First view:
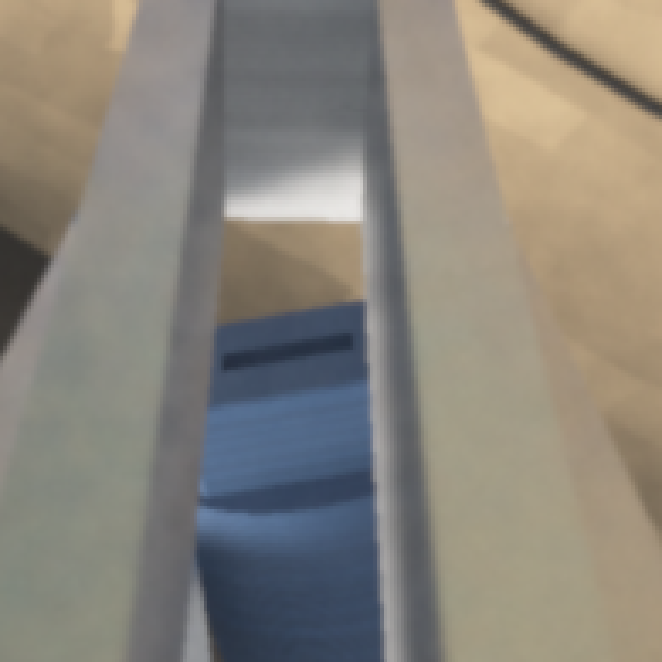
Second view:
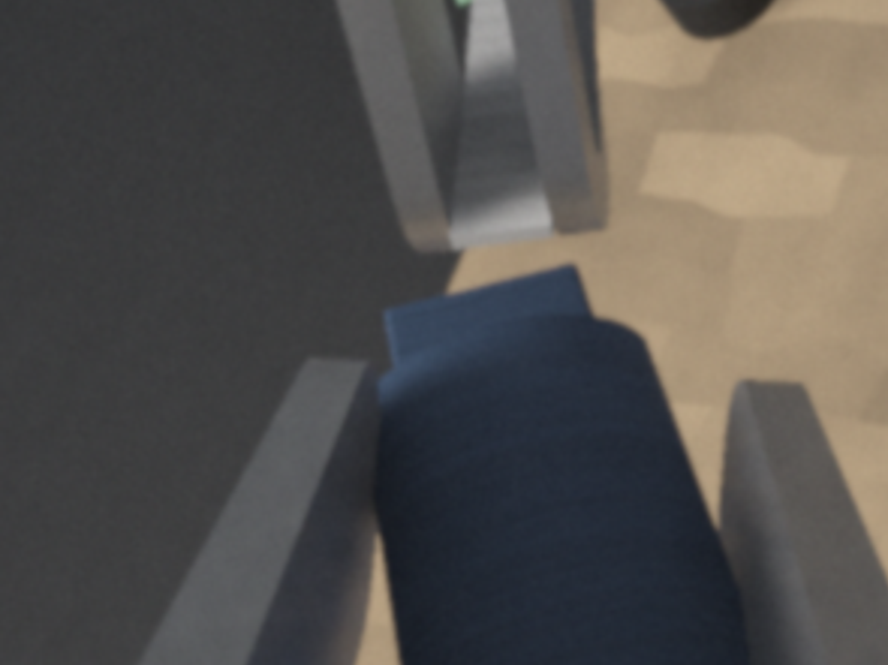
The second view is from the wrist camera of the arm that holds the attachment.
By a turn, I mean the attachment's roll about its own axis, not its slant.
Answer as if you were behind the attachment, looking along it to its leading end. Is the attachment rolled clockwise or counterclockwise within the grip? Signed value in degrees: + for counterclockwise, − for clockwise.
11

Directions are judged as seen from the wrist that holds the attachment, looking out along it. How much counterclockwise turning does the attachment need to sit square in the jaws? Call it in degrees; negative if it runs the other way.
-11
